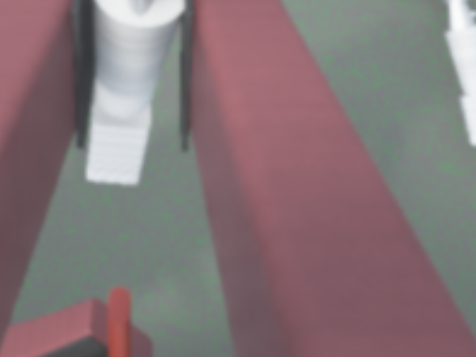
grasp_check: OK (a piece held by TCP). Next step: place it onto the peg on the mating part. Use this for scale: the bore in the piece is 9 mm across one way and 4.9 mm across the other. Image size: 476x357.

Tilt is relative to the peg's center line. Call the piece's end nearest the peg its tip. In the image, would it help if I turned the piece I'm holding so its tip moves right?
Yes
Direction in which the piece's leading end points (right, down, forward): [-0.11, 0.58, 0.80]
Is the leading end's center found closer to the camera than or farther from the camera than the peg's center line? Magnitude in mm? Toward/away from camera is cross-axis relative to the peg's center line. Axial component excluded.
12.2 mm farther
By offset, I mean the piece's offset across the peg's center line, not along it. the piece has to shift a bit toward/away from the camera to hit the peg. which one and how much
toward, 12.2 mm
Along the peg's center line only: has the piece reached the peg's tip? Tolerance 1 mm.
No
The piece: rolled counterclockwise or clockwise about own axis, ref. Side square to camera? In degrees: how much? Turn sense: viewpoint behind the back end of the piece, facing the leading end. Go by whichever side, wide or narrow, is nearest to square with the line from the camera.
4 degrees counterclockwise
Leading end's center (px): (114, 150)
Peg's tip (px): (119, 305)
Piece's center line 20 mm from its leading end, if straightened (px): (112, 64)
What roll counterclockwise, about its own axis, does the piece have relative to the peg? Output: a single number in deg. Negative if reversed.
0
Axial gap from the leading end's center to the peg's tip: 29.6 mm
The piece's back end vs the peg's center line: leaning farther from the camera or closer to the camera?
Closer
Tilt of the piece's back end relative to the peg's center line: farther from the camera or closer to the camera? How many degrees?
16 degrees closer
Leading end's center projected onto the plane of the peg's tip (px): (117, 253)
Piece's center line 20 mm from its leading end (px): (124, 89)
